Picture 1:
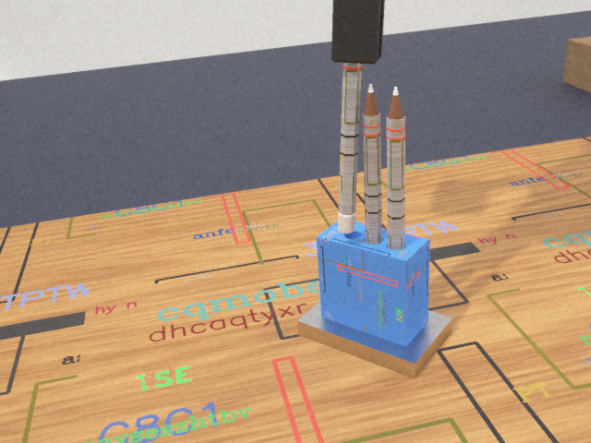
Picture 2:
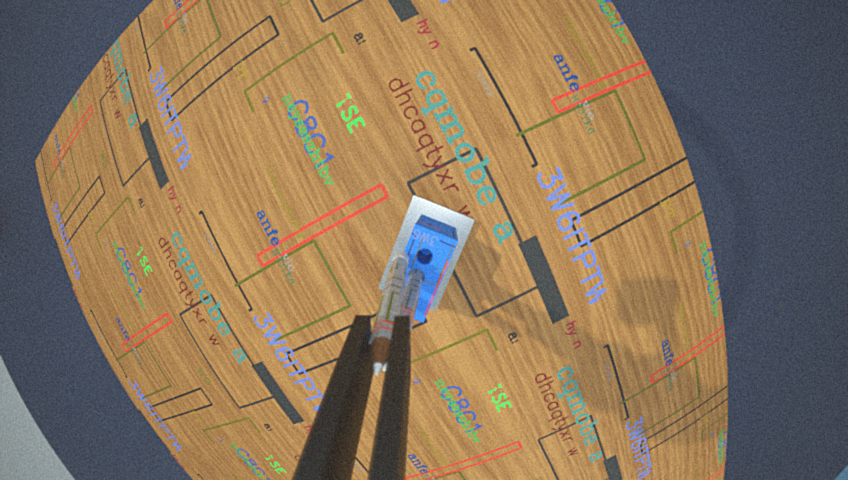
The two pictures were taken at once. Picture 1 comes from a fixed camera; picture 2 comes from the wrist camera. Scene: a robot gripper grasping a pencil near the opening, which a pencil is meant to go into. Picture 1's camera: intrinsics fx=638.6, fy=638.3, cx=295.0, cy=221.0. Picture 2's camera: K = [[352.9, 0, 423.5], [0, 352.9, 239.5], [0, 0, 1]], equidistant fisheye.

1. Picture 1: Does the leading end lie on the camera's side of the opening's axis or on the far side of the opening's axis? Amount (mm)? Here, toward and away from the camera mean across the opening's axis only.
12.0 mm to the camera's side
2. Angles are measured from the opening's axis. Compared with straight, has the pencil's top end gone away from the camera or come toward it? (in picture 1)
Away
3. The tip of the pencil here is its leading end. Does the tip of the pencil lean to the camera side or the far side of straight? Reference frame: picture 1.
It leans to the camera side, by 3°.
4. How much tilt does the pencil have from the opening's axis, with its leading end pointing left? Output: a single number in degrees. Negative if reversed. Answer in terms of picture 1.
4
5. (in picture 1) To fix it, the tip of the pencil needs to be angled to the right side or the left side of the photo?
It needs to be angled to the right side.
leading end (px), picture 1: [346, 231]
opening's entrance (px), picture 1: [352, 234]
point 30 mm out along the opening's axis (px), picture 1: [350, 182]
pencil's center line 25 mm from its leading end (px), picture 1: [347, 185]
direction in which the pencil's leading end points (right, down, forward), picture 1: [0.00, 0.92, 0.40]
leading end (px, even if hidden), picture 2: [400, 258]
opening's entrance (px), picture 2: [424, 256]
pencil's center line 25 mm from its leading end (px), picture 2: [397, 273]
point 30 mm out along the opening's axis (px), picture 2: [420, 270]
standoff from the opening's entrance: 8.3 mm
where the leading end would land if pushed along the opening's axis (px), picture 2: [402, 254]
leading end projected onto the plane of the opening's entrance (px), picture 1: [346, 245]
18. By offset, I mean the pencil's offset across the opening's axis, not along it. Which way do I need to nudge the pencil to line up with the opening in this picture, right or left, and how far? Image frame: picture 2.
Right, 12.4 mm
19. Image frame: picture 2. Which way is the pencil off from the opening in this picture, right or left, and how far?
Left, 12.4 mm
